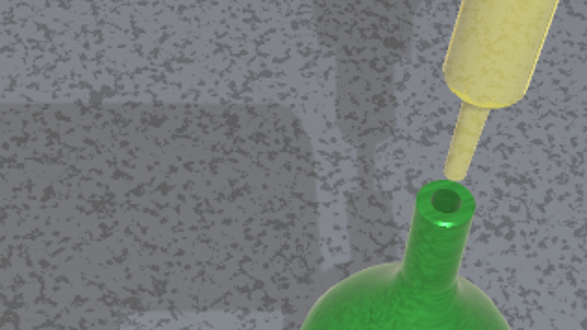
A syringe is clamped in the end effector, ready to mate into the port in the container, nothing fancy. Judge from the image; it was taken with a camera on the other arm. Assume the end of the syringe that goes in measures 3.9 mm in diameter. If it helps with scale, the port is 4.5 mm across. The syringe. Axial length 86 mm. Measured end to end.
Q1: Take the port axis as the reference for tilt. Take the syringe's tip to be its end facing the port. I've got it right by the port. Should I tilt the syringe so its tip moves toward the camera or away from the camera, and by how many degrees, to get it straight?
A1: Tip away from the camera, 1.6°

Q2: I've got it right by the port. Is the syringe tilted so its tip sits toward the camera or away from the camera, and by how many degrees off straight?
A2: Tip toward the camera, 1.6°

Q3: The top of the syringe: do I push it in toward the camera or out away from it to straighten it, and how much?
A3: In toward the camera, 1.6 degrees

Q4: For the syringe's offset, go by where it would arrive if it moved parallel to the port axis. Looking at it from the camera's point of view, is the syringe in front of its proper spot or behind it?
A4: front

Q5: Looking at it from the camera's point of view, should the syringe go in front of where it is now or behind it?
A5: behind

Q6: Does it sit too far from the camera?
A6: No.

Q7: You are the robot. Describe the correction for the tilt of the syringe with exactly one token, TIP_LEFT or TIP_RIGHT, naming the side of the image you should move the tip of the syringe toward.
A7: TIP_RIGHT

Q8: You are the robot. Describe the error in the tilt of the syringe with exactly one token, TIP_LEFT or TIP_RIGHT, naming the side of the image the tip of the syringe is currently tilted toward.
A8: TIP_LEFT

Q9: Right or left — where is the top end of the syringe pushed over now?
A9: It is pushed over to the right.
